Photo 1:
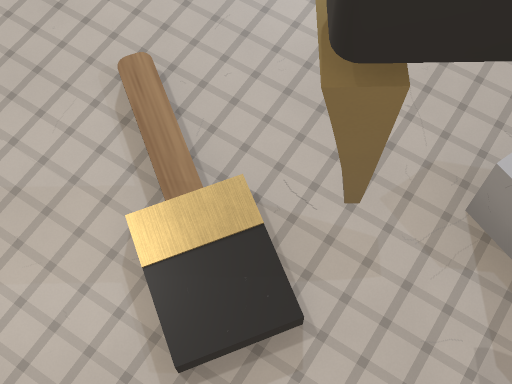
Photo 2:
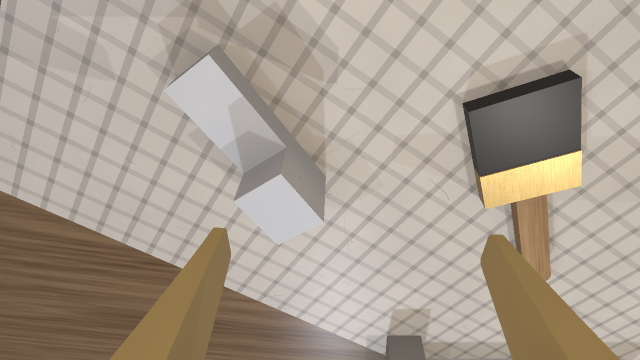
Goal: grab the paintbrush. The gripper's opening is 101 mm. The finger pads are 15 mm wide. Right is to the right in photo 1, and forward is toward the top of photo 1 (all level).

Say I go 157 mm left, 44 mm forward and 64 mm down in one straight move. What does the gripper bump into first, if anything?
Nothing
